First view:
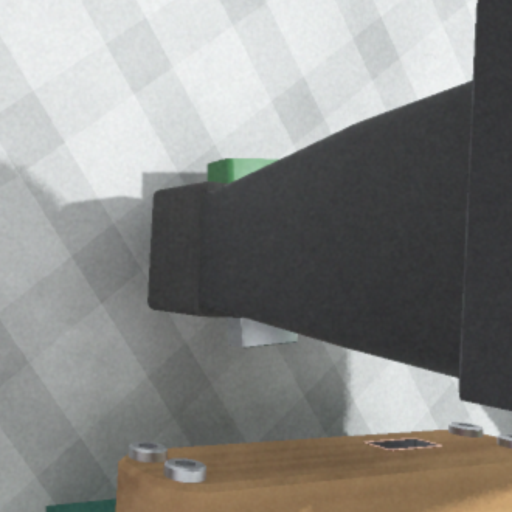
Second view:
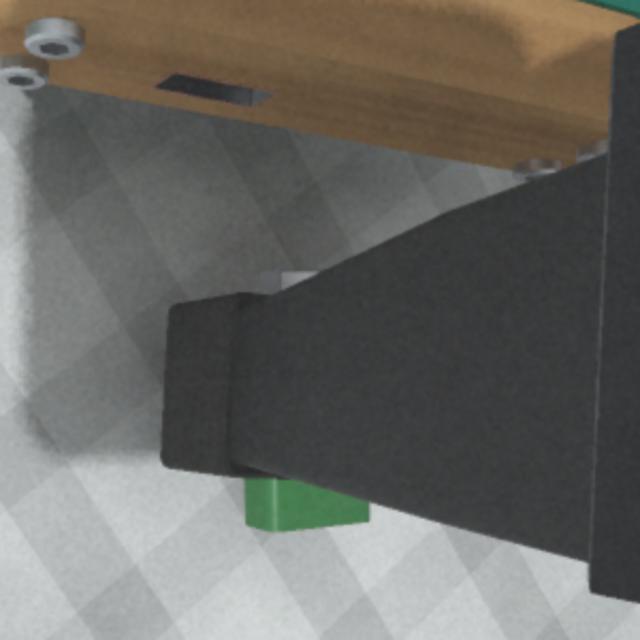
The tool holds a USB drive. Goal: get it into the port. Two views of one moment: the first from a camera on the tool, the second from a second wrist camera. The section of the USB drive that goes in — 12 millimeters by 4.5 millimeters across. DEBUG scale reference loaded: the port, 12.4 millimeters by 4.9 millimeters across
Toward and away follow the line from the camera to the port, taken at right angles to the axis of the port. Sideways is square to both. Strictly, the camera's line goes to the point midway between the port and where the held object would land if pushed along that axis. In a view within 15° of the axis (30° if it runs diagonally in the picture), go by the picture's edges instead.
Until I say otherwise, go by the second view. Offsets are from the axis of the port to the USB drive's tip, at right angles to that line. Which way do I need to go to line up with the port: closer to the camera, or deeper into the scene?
Closer to the camera.
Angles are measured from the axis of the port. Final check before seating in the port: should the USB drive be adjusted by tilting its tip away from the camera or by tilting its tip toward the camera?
It should be adjusted by tilting its tip 5° away from the camera.
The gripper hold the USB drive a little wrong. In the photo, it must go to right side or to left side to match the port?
Left side
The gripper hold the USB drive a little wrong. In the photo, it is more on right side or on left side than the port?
Right side
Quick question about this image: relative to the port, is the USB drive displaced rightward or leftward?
It's displaced rightward.
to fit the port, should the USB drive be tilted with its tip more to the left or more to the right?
right
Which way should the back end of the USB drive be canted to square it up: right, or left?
It should be canted left.
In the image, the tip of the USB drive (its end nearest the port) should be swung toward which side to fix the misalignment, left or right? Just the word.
right
